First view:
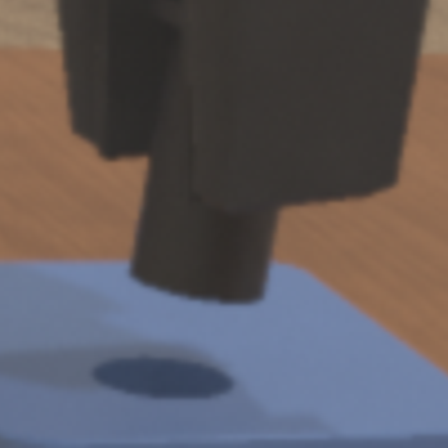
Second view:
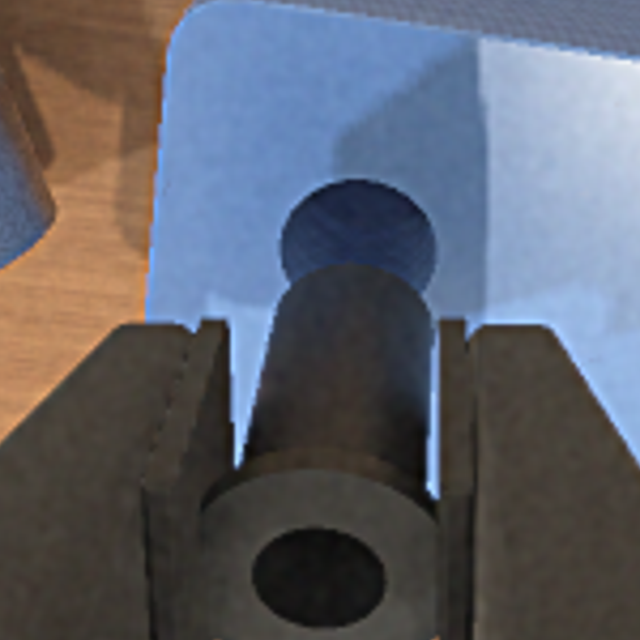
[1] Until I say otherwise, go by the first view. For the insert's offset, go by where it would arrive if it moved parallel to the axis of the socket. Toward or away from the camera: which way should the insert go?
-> Toward the camera
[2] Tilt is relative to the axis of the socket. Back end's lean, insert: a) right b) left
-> a
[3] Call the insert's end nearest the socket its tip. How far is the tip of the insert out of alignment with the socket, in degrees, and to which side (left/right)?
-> 5 degrees, left
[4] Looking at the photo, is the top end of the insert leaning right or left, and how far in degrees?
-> Right, 5°
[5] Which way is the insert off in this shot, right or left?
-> It's off to the right.
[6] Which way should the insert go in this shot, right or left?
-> It should go left.
